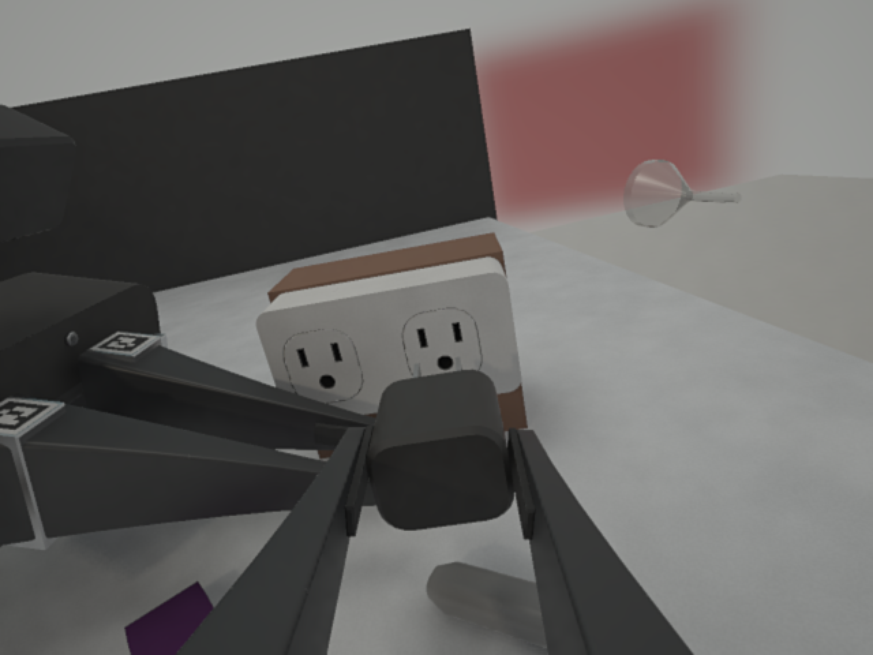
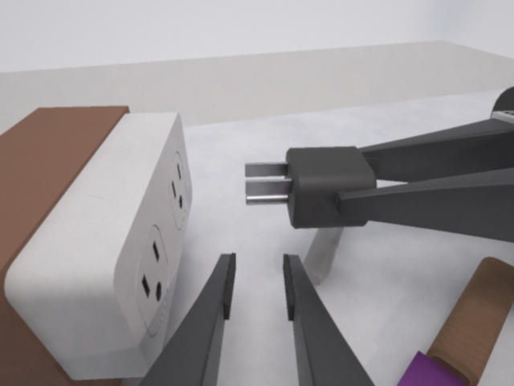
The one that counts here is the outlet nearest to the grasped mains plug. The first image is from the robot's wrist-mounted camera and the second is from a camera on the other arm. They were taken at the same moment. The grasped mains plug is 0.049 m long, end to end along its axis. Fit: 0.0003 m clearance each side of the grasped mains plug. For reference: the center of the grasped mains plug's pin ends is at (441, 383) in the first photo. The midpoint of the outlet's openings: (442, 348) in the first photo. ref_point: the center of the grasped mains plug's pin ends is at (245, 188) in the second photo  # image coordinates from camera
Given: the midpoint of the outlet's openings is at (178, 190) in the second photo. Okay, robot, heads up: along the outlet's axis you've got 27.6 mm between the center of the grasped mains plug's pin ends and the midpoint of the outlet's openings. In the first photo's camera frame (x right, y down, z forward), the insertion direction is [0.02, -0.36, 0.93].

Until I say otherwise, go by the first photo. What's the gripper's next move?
It's lined up and straight, so slide it straight in.

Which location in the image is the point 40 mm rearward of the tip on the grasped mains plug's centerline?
(441, 461)

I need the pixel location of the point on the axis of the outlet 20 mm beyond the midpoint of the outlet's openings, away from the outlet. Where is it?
(442, 372)

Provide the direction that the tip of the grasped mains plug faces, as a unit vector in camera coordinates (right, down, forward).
[0.01, -0.36, 0.93]

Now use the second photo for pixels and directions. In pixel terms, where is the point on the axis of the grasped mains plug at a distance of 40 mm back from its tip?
(340, 185)

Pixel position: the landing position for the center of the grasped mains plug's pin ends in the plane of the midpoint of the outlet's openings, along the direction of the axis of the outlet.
(178, 190)

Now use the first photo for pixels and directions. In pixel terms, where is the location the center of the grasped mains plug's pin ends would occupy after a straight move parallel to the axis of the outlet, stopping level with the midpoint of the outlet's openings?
(442, 348)
